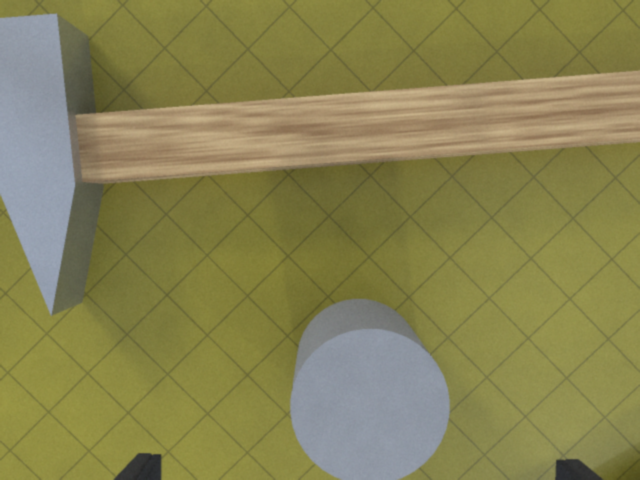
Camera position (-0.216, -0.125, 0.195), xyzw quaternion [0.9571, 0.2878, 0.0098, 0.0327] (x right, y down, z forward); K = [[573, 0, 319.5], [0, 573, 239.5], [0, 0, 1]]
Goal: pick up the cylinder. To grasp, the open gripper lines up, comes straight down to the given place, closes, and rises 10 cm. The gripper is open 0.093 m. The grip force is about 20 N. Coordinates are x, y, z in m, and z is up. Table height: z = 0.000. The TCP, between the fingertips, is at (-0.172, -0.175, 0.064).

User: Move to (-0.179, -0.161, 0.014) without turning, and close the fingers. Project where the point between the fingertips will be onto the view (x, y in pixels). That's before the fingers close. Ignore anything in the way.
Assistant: (353, 357)

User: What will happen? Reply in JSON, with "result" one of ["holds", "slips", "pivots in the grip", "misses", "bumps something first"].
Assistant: {"result": "holds"}
